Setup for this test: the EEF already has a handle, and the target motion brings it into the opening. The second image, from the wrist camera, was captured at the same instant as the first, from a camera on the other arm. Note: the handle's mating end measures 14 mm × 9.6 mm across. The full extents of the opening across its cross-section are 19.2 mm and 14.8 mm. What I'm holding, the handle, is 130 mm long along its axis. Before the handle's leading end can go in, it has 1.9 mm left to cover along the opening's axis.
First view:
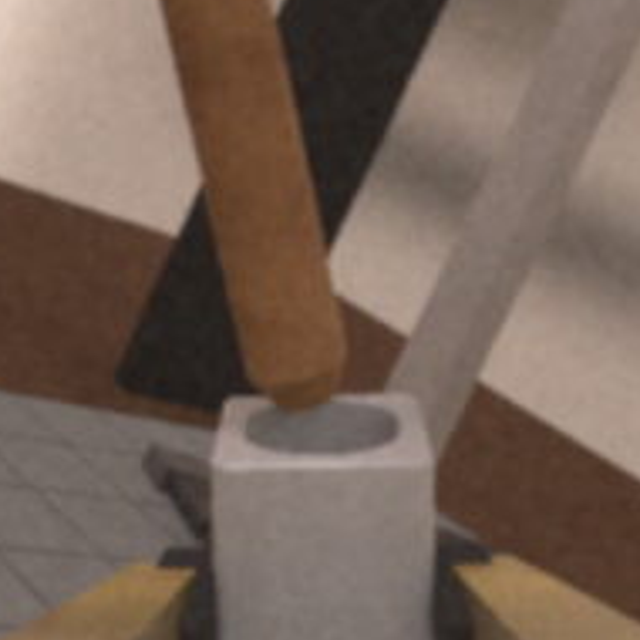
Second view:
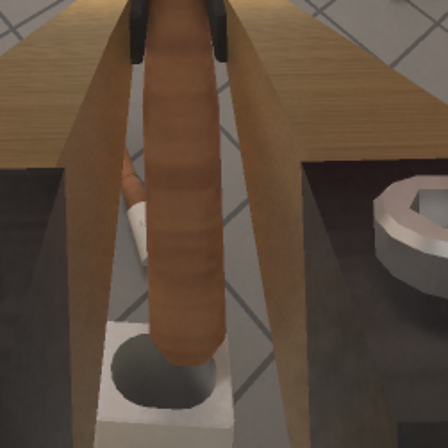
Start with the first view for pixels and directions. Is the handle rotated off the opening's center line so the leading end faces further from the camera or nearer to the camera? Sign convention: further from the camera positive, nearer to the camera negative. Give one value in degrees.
5

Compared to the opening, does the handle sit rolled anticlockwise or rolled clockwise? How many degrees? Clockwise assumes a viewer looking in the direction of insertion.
clockwise, 3°

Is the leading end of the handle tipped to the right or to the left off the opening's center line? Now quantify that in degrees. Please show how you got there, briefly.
Leading end at [306, 395]
30 mm back along its center line: [238, 99]
If it were straight, that would be at [300, 89]
The difference has a component of 61.6 px to the left
At about 10.6 px/mm, that's 61.6 / 10.6 = 5.8 mm
Its rear end leans asin(5.8 / 30) = 11° that way, so its leading end points to the right
So: right, 11°

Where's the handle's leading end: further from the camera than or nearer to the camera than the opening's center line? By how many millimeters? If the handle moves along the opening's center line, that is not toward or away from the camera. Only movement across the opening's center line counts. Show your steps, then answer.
The first view: leading end at [306, 395], opening at [321, 426]
The second view: leading end at [188, 354], opening at [164, 369]
Let g be the gap along the axis, d the offset away from the first view's camera, and s the offset to the right in the first view
s ≈ -1.5 mm
In the first view it looks 3.0 mm out along the axis: 0.96 g + 0.27 d = 3.0
In the second view it looks 4.2 mm across the axis (right is positive): 1.0 d + 0.05 s = 4.2
Solving: g = 1.9 mm, d = 4.3 mm
So: further, 4.3 mm

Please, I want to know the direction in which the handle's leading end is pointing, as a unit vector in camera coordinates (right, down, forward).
[0.21, 0.95, 0.24]

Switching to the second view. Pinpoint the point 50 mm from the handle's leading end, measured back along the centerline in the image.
[179, 78]

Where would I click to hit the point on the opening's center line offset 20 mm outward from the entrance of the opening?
[170, 272]

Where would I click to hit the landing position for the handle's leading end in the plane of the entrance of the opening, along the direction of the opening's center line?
[187, 363]

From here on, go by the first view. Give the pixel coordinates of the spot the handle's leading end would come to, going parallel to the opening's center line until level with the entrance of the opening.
[306, 414]

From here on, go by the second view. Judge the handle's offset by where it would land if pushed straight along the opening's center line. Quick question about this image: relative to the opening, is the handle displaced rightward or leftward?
It's displaced rightward.

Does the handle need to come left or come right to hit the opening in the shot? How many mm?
Left, 4.2 mm

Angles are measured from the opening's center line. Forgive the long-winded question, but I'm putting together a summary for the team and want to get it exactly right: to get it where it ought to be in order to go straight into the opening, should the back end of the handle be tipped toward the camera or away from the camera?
Toward
